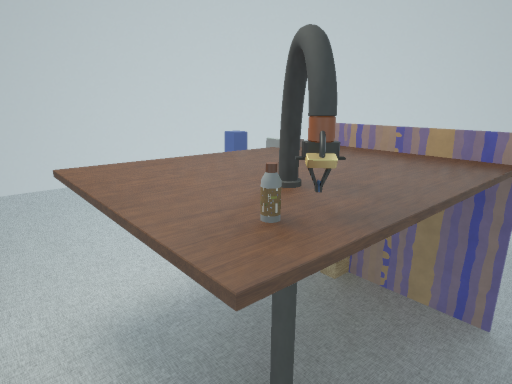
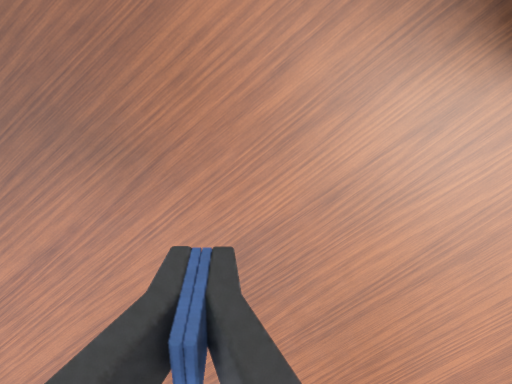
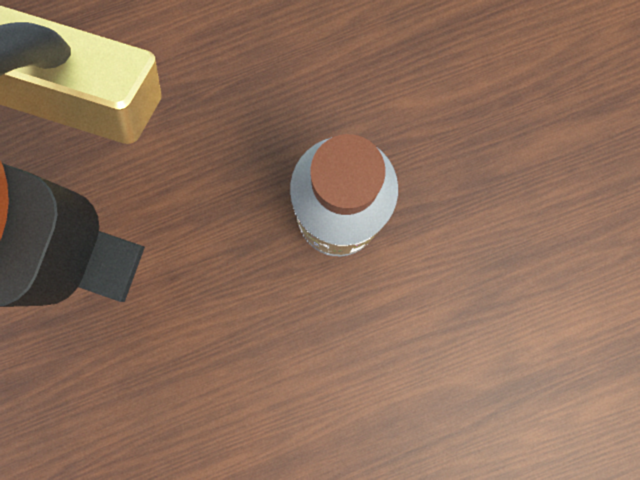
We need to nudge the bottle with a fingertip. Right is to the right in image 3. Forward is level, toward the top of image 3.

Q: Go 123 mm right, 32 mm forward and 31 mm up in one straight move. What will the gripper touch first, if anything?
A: The bottle
